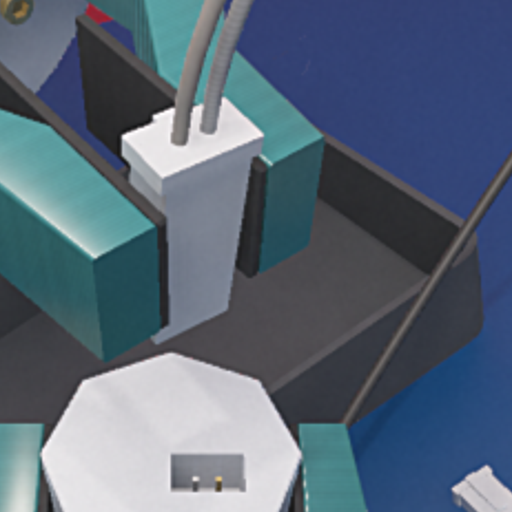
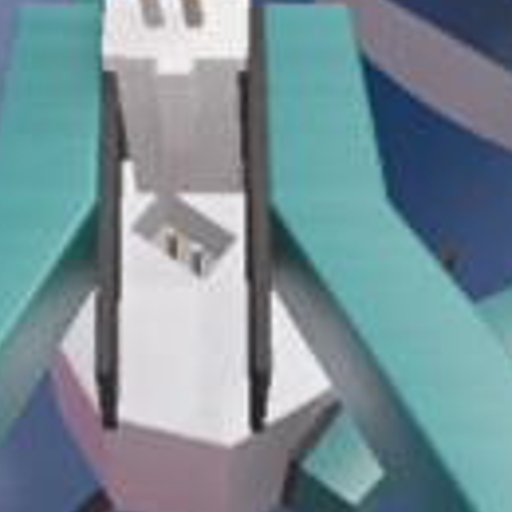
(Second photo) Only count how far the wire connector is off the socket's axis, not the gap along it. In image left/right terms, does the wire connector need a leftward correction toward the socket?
Yes

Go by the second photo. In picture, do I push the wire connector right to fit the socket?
No

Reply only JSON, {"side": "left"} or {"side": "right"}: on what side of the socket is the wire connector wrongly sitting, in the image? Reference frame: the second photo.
{"side": "right"}

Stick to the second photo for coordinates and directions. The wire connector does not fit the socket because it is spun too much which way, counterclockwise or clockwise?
counterclockwise

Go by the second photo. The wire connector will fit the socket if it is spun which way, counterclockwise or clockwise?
clockwise

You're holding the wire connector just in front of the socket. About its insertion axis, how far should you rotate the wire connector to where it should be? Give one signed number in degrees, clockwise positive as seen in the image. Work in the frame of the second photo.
+34°

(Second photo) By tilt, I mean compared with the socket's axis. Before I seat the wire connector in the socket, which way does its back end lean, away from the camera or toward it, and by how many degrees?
Away from the camera, by 2 degrees.

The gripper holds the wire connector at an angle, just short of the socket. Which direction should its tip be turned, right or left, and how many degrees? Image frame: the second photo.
Left, 3 degrees

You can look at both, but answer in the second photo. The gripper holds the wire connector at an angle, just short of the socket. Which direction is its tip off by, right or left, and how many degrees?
Right, 3 degrees

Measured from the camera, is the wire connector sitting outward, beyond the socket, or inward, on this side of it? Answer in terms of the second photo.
Inward

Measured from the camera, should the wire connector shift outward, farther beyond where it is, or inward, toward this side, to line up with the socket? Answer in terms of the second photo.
Outward

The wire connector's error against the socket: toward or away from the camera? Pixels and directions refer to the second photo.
Toward
